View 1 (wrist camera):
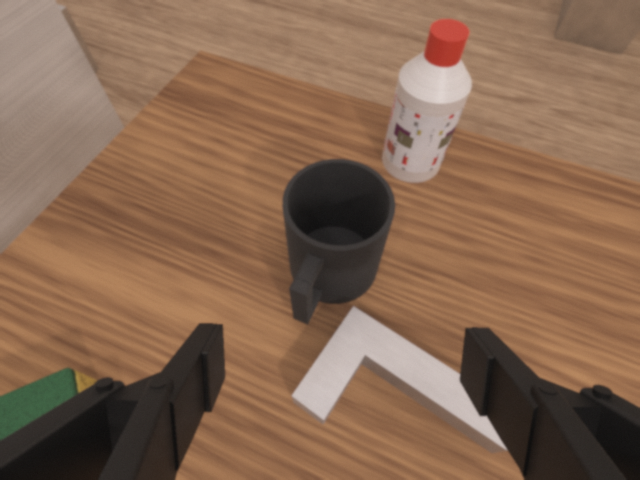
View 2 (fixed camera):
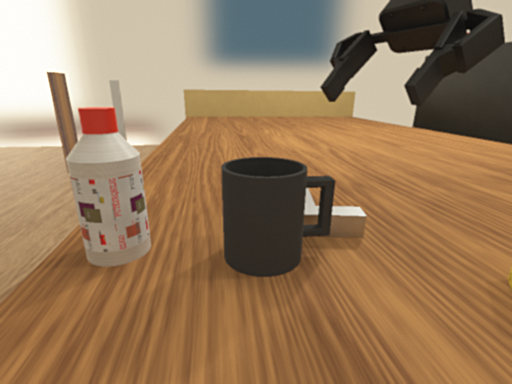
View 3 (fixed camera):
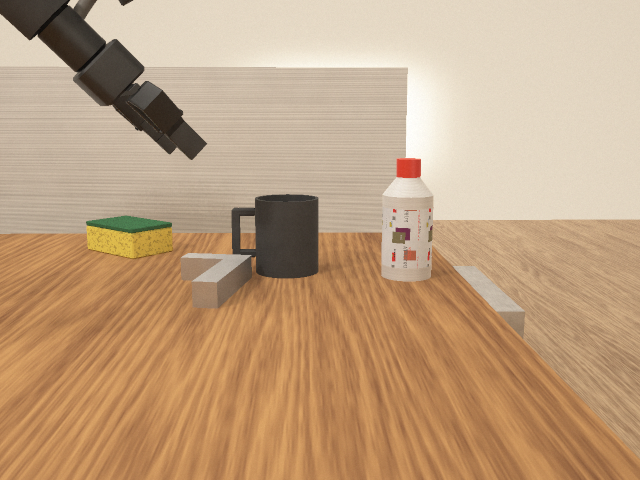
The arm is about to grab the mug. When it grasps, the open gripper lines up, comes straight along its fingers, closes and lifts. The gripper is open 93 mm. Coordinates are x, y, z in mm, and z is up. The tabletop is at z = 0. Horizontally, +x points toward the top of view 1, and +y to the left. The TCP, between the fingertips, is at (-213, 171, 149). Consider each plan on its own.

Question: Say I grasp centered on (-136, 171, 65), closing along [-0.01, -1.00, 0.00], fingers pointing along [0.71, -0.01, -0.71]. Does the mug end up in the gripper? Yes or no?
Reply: Yes

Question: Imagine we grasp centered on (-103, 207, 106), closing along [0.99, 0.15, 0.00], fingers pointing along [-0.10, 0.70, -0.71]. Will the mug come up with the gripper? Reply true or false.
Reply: false

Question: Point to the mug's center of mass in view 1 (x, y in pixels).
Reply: (332, 246)

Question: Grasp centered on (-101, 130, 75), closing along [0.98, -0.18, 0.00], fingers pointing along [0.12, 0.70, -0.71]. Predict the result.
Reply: It slips out as the fingers close.

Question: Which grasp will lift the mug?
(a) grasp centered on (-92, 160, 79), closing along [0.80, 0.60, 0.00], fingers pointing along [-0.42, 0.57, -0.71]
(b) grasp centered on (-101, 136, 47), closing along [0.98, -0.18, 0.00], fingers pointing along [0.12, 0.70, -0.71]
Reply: (a)

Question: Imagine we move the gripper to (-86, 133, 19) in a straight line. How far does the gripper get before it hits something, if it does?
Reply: About 97 mm

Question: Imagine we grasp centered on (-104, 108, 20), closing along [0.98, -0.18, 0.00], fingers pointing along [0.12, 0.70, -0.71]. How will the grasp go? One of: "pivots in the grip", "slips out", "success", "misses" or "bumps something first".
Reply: misses

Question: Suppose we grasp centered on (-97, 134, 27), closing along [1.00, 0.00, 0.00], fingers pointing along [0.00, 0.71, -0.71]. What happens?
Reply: It slips out as the fingers close.

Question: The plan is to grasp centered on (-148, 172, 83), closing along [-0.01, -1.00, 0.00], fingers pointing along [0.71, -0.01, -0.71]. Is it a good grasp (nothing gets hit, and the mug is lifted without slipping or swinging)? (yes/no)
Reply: no

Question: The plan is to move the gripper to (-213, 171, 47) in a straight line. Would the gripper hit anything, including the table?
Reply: No

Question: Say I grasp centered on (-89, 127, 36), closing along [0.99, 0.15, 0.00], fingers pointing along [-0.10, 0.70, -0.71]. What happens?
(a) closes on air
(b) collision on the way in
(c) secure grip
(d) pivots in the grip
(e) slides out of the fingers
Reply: b

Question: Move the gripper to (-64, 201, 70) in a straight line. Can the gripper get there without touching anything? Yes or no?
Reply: No

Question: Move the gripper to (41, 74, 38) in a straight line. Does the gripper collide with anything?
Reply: Yes
